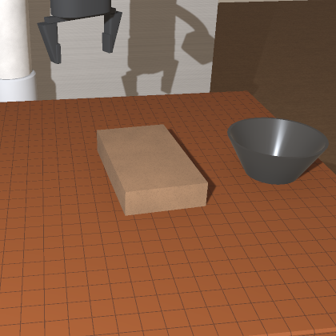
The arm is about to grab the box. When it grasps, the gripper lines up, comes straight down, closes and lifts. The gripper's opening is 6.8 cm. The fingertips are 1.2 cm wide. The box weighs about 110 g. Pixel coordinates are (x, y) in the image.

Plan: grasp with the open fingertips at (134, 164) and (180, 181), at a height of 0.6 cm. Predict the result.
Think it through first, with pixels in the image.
Way in: a finger hits the box at (182, 168).
Answer: A finger hits the box on the way in.
